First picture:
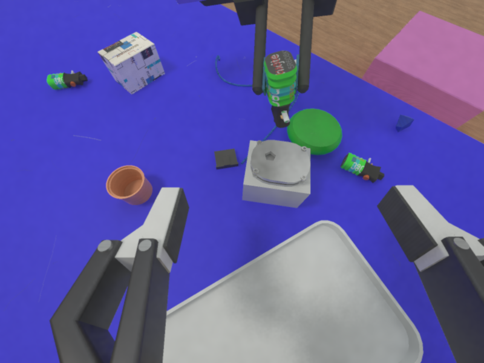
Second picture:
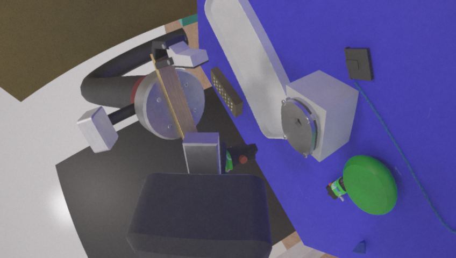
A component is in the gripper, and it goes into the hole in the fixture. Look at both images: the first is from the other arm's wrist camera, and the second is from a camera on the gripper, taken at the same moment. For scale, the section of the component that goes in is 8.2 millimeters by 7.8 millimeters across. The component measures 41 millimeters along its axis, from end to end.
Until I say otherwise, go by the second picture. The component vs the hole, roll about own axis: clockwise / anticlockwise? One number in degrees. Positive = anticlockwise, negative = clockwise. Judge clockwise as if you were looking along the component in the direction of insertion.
17
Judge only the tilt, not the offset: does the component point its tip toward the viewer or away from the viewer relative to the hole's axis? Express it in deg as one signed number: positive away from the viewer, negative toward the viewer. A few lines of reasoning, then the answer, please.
If it were straight, the component would be seen about 73° from end-on
It's seen about 65° from end-on
Its tail end leans 73 - 65 = 8° toward the viewer, so its tip points away from the viewer
Final answer: 8
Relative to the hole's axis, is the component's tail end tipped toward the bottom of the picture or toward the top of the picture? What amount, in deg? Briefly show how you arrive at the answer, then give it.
Tip at (255, 147)
20 mm back along its center line: (230, 156)
If it were straight, that would be at (230, 160)
The difference has a component of 4.0 px toward the top of the picture
At about 1.45 px/mm, that's 4.0 / 1.45 = 2.8 mm
Its tail end leans asin(2.8 / 20) = 8° that way, so its tip points toward the bottom of the picture
Final answer: 8° up
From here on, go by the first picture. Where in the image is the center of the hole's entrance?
(270, 156)
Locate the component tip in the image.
(280, 121)
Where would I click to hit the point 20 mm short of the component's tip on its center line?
(280, 97)
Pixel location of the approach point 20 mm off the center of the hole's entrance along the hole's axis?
(274, 142)
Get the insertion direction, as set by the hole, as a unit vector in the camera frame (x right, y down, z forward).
[-0.03, 0.41, 0.91]
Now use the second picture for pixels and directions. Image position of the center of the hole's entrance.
(297, 122)
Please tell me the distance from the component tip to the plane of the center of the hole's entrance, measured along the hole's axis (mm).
40.9
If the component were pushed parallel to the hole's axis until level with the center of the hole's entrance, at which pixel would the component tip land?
(298, 123)
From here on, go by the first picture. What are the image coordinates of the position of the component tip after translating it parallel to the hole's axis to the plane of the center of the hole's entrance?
(270, 154)
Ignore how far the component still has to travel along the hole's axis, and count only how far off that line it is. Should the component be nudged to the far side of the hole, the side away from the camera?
No
